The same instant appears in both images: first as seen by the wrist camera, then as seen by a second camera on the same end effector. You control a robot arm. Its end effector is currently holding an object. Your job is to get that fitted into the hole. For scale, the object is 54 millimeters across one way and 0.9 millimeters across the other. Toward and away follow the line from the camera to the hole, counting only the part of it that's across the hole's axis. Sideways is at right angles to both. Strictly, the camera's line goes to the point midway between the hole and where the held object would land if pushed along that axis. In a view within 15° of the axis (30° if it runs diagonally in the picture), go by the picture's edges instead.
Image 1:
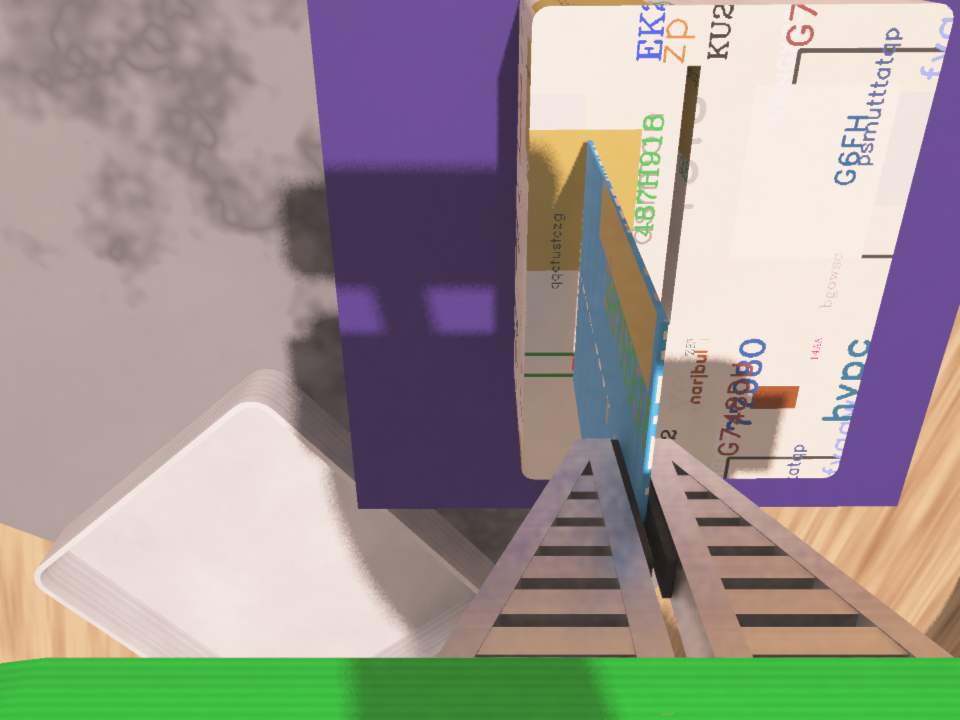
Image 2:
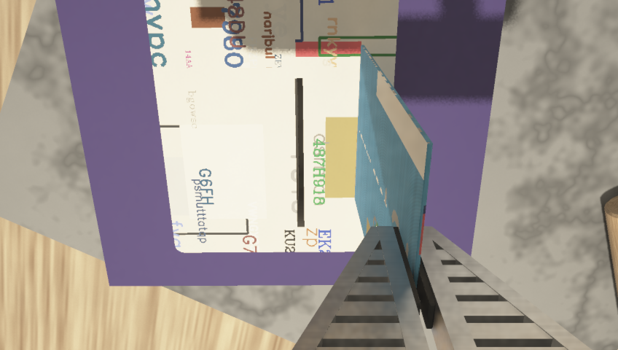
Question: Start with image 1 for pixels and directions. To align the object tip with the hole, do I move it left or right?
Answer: right
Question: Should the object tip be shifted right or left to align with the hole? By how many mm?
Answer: right, 23.4 mm
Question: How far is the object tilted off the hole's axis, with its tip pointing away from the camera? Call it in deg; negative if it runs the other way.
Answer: 2
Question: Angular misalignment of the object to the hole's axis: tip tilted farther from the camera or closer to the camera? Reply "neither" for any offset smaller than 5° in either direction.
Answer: neither
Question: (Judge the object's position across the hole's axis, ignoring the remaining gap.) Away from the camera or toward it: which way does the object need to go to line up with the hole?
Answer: toward
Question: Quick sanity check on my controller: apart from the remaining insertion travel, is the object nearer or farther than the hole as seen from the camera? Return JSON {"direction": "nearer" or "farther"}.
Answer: {"direction": "farther"}
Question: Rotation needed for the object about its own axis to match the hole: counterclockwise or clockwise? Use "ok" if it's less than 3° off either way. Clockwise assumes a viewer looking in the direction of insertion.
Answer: ok
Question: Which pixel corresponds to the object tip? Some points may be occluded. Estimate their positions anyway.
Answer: (581, 268)
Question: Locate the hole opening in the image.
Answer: (678, 205)
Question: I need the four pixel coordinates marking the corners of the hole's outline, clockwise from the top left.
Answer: (687, 65), (701, 65), (670, 325), (658, 325)
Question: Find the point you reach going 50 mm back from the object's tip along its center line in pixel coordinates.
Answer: (607, 382)
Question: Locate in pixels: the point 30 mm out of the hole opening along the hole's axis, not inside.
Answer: (714, 258)
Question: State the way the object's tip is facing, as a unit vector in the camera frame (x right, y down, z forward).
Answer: [0.03, -0.46, 0.89]
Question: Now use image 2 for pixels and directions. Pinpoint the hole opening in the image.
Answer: (299, 157)
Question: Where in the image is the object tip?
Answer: (358, 126)
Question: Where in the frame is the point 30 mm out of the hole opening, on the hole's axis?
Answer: (298, 193)
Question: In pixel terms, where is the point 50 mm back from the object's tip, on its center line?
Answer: (383, 193)
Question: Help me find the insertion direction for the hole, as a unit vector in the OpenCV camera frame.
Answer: [0.00, -0.39, 0.92]
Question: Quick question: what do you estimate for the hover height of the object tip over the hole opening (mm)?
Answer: 4.0 mm
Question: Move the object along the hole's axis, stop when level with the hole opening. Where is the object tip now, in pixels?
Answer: (357, 123)
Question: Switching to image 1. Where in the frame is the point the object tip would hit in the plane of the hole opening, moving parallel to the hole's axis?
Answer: (579, 261)
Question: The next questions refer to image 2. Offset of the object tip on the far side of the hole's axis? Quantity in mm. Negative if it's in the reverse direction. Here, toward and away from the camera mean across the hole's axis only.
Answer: -10.2
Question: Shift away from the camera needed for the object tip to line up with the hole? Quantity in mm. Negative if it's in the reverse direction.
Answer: 10.2
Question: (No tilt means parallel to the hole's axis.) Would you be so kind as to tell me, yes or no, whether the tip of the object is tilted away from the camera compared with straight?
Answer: No
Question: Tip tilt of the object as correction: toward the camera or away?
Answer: As correction, the tip should be tilted 2° away from the camera.
